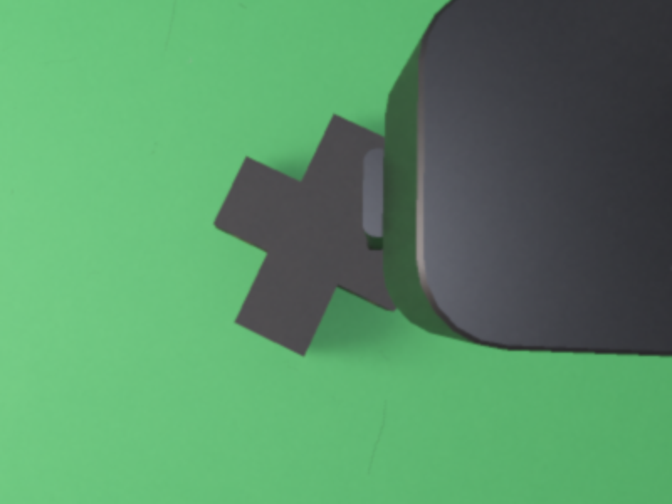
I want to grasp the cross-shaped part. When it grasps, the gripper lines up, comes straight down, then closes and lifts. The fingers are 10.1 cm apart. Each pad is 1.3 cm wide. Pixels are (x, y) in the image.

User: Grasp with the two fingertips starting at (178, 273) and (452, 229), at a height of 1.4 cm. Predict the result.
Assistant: It's held firmly, and lifts cleanly.
